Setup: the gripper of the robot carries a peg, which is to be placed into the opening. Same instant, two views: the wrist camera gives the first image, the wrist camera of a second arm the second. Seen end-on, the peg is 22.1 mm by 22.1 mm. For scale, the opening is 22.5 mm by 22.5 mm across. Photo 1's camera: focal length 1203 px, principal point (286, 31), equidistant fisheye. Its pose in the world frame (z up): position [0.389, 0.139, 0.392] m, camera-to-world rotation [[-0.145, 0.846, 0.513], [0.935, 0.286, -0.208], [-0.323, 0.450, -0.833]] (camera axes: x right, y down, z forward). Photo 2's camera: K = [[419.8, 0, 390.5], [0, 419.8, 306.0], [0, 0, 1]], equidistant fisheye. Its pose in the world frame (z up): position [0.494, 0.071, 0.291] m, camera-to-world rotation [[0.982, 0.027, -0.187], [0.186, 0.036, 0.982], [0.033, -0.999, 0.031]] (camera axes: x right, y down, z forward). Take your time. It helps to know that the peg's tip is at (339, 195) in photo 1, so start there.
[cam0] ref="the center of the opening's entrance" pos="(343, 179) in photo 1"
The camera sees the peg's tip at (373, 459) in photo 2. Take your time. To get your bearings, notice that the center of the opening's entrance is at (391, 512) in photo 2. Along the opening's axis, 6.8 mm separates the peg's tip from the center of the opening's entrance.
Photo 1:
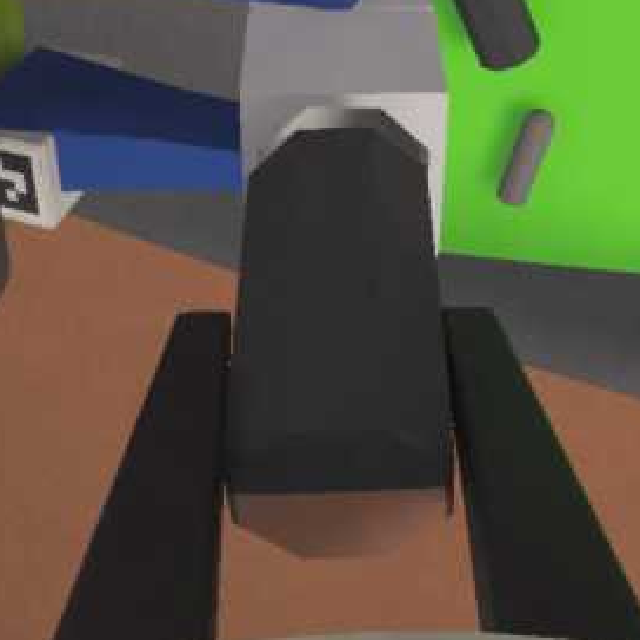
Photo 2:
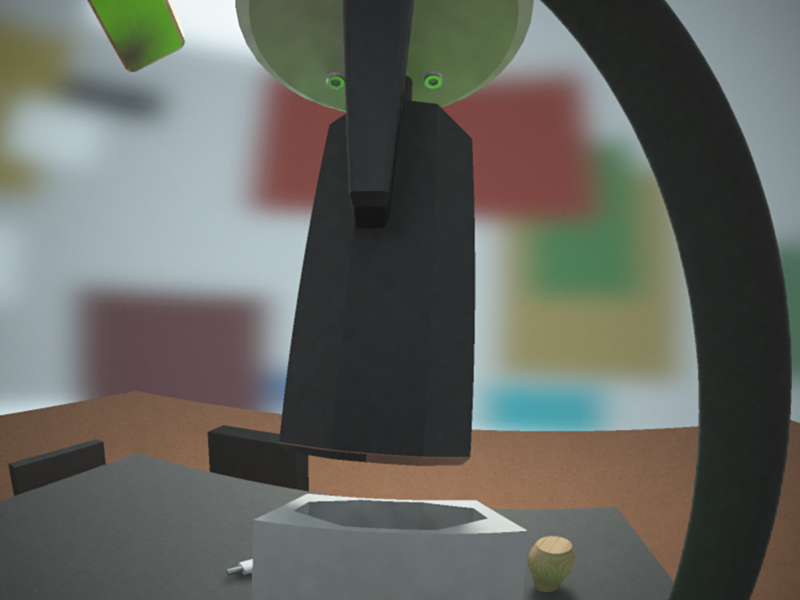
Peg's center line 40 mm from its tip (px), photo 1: (340, 437)
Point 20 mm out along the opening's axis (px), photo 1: (345, 277)
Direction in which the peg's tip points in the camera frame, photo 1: [0.03, -0.50, 0.86]
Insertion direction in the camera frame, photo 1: [0.02, -0.47, 0.88]
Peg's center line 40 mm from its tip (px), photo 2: (395, 182)
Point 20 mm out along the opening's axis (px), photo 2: (397, 357)
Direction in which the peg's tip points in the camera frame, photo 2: [-0.07, 0.94, -0.32]
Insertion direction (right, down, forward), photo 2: [-0.04, 0.94, -0.33]
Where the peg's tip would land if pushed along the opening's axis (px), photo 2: (371, 512)
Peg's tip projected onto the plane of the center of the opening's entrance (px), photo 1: (338, 164)
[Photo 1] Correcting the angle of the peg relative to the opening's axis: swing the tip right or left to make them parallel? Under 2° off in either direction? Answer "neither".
neither
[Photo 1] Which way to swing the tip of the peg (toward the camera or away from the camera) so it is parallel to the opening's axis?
Away
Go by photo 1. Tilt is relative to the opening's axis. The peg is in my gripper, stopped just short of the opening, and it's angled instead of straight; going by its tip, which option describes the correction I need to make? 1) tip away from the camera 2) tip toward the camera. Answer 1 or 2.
1
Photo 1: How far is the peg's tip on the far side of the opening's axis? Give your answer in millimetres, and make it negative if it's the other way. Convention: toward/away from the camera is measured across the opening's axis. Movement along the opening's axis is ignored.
-2
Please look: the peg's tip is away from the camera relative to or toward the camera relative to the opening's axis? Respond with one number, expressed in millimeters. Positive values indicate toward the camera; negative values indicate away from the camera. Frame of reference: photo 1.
+2
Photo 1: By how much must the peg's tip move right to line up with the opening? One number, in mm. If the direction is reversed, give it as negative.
+1
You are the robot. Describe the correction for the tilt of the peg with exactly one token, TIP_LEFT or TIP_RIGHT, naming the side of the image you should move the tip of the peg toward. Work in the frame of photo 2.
TIP_RIGHT
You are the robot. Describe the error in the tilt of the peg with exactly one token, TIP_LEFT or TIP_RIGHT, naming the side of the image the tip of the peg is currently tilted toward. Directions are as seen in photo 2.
TIP_LEFT
